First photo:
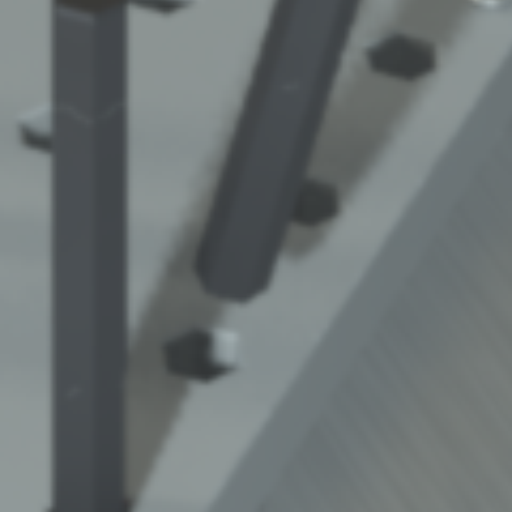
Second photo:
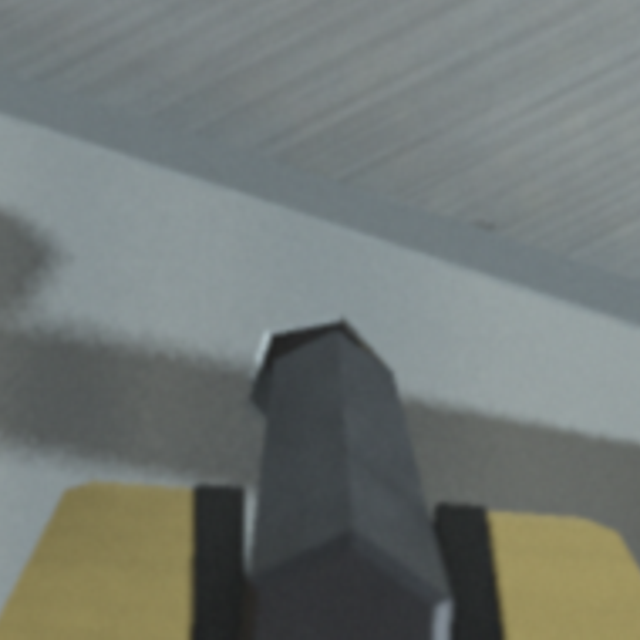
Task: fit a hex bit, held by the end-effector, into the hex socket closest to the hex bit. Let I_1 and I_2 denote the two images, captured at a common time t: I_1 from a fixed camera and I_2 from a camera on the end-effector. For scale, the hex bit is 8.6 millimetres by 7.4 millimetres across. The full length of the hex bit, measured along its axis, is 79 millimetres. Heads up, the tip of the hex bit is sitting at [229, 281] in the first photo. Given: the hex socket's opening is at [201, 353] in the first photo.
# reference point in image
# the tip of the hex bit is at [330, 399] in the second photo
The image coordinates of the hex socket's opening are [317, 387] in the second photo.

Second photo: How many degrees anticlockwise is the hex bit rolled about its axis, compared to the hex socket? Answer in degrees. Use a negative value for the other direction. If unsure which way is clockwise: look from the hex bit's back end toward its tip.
14
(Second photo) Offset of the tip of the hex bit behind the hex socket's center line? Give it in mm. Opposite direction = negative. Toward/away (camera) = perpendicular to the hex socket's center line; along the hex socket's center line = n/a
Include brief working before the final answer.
The second photo: tip at [330, 399], hex socket at [317, 387]
The first photo: tip at [229, 281], hex socket at [201, 353]
Let g be the gap along the axis, d the offset away from the second photo's camera, and s the offset to the right in the second photo
s ≈ 0.8 mm
In the second photo it looks 0.7 mm out along the axis: 0.33 g + 0.95 d - 0.01 s = 0.7
In the first photo it looks 7.7 mm out along the axis: 0.76 g + 0.04 d - 0.64 s = 7.7
Solving: g = 11.0 mm, d = -3.1 mm
So: -3.1
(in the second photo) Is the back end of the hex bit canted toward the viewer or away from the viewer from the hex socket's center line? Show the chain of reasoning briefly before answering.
If it were straight, the hex bit would be seen about 19° from end-on
It's seen about 6° from end-on
Its back end leans 19 - 6 = 13° toward the viewer, so its tip points away from the viewer
So: Toward
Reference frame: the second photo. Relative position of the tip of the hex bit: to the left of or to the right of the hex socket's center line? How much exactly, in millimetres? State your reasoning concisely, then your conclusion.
Tip at [330, 399], hex socket at [317, 387]
Gap along the axis ≈ 11.0 mm
Pushed straight in, it lands at [329, 343]
Its miss has a component of 12.7 px to the right
Scale that way ≈ 15.18 px/mm
Offset = 12.7 / 15.18 = 0.8 mm
So: Right, 0.8 mm
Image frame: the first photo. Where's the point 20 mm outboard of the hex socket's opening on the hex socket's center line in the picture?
[203, 209]
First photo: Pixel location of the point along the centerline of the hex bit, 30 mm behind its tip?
[296, 68]
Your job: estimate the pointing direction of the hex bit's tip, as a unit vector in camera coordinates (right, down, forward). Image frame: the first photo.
[-0.23, 0.80, 0.55]
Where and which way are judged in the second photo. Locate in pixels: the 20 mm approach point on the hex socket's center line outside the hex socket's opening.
[318, 500]
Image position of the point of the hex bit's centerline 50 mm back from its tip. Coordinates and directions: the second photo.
[336, 525]
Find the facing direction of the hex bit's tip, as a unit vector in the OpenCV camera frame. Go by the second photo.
[0.02, 0.13, 0.99]
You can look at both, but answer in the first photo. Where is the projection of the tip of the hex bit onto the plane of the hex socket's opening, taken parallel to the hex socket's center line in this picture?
[228, 359]
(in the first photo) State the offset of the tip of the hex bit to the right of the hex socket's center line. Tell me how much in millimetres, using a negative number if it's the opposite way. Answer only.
2.9
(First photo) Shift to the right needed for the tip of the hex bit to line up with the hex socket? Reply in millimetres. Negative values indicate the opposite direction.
-2.9
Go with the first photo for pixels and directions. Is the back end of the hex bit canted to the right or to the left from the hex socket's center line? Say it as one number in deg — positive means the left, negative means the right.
-13
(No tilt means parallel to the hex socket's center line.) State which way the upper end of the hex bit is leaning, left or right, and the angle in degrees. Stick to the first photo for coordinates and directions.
Right, 13 degrees
